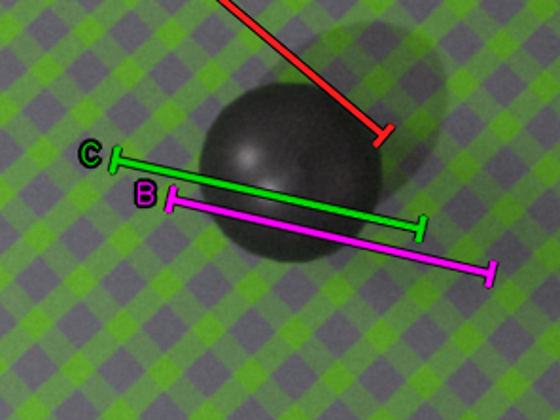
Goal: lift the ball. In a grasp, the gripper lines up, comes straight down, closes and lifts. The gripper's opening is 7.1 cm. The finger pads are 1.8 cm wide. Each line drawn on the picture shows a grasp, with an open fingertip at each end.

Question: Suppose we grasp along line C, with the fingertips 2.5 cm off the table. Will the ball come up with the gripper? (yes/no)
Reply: yes
